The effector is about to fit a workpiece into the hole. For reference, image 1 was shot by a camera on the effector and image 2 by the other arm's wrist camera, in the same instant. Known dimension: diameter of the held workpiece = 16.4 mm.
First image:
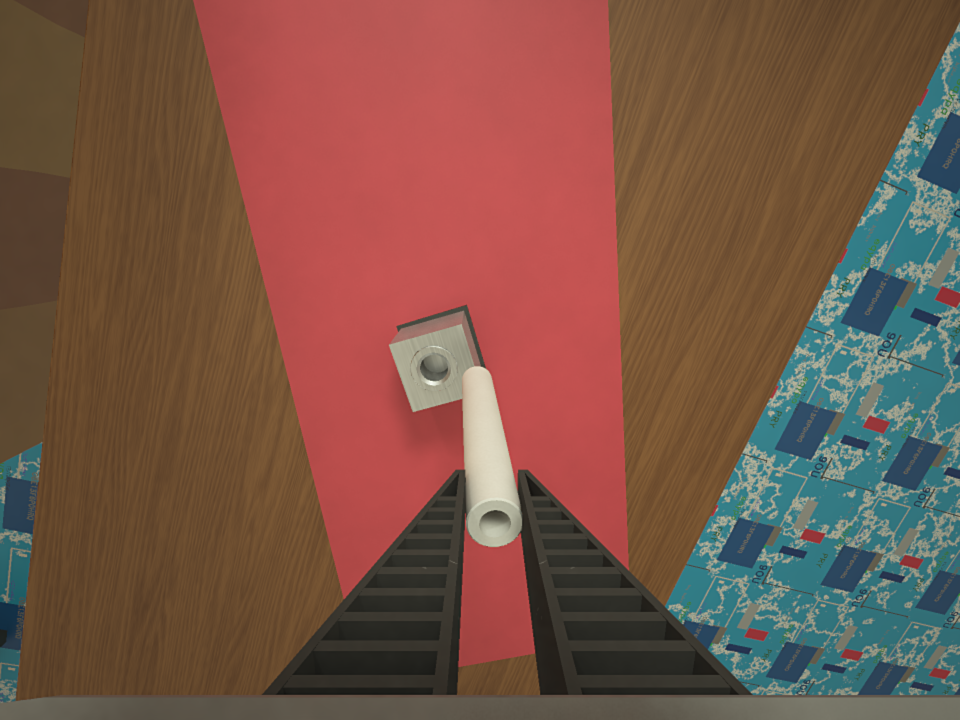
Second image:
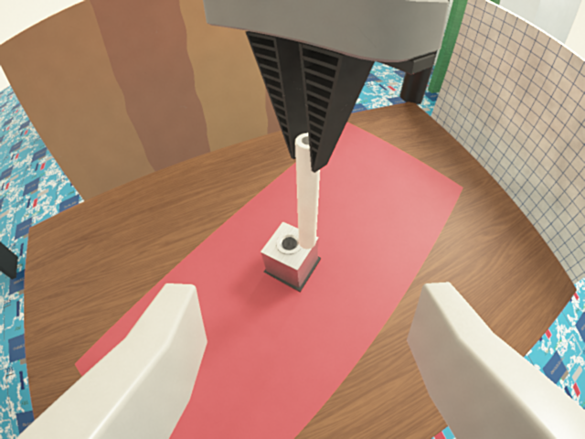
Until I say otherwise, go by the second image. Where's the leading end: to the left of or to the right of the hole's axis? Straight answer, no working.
right
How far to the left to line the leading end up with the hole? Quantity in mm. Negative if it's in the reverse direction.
18.0
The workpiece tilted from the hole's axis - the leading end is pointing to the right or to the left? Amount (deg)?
left, 2°
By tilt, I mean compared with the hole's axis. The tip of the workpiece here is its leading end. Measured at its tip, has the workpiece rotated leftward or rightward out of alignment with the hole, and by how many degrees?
Leftward, 2°
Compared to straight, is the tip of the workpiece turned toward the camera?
No
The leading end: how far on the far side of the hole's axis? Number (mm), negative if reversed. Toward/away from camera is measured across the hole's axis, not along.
-18.9
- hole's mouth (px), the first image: [433, 369]
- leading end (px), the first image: [476, 380]
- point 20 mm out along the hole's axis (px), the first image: [430, 380]
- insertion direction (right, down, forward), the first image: [0.00, -0.29, 0.96]
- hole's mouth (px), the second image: [289, 242]
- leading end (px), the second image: [307, 241]
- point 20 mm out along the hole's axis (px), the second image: [287, 231]
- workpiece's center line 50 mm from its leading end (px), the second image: [307, 209]
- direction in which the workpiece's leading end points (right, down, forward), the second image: [0.05, 0.56, 0.83]
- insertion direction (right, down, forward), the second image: [0.08, 0.59, 0.81]
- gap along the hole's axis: 26.4 mm
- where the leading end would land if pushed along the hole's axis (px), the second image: [307, 256]
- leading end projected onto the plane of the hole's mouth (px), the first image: [477, 366]
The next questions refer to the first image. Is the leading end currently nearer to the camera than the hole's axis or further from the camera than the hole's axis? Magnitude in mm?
nearer, 6.6 mm
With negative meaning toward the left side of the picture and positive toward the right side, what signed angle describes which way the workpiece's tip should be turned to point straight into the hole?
+3°
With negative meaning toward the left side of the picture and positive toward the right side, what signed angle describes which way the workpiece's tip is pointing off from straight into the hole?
-3°
